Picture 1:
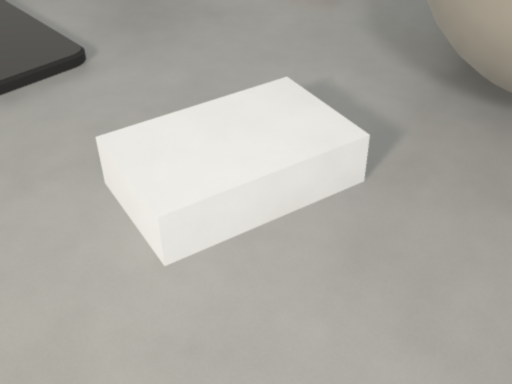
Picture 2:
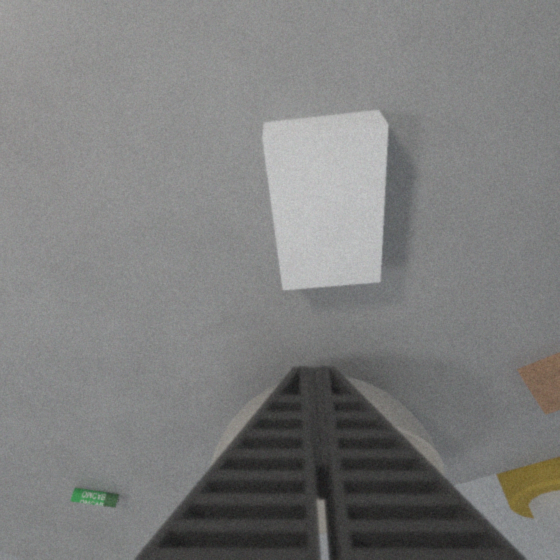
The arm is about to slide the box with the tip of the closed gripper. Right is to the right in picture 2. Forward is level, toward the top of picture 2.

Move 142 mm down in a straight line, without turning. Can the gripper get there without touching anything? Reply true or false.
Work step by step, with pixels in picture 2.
Path of the gripper's tip: (312, 385) to (296, 179)
Height above the table: 155 mm to 13 mm
After 131 mm, a finger hits the box at (294, 202).
Answer: false
